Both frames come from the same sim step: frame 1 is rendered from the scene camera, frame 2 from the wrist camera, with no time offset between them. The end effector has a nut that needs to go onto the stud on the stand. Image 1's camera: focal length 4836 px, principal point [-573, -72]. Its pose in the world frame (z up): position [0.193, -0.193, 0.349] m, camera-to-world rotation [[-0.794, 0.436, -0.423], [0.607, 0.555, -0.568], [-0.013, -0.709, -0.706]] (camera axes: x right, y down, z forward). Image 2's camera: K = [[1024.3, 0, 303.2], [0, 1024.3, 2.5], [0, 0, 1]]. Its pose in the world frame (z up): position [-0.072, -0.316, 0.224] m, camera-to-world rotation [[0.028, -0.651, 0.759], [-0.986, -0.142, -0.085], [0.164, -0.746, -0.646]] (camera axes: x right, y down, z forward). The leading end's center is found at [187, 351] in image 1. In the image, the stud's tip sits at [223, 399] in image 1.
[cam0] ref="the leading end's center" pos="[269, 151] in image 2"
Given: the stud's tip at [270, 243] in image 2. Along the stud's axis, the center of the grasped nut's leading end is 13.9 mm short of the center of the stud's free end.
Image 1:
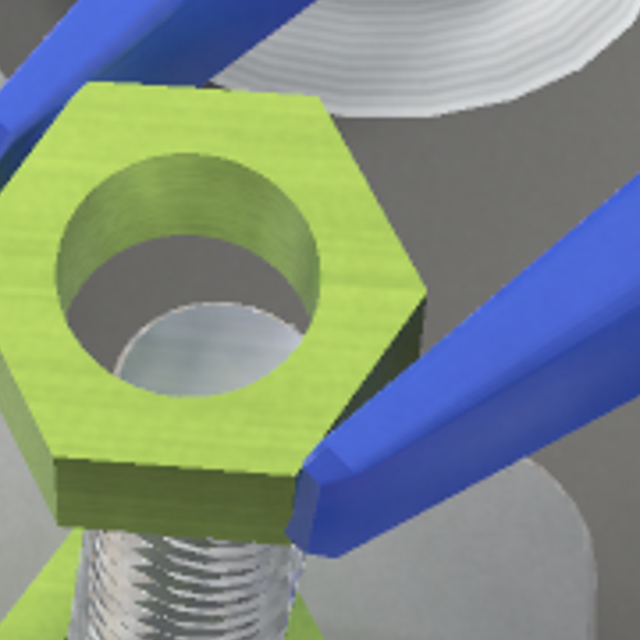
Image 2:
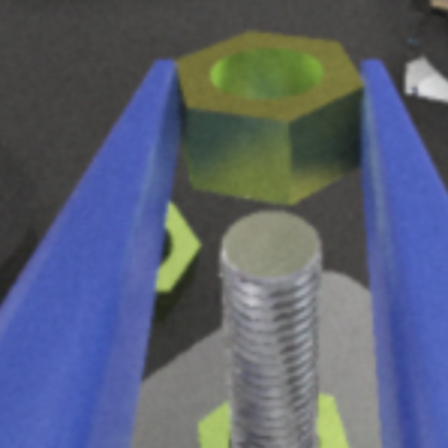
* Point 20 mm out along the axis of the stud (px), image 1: [252, 262]
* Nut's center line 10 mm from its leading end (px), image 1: [187, 295]
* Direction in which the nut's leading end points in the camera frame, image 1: [0.14, 0.44, 0.89]
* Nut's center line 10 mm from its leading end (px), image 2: [268, 94]
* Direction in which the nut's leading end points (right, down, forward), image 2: [0.01, 0.92, 0.40]
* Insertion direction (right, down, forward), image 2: [0.00, 0.86, 0.51]
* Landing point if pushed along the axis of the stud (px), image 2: [271, 220]
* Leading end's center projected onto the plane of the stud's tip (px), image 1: [169, 444]
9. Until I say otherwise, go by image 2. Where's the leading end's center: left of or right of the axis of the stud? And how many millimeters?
Right, 0.1 mm
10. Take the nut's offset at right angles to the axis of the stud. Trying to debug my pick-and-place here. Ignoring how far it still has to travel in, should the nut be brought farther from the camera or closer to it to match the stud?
Closer
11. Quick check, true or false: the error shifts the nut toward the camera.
False
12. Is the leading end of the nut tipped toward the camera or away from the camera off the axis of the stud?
Toward
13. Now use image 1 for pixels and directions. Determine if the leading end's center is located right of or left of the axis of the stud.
Left
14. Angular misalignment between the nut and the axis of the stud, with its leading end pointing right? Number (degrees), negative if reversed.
4
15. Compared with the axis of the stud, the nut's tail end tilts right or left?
Left
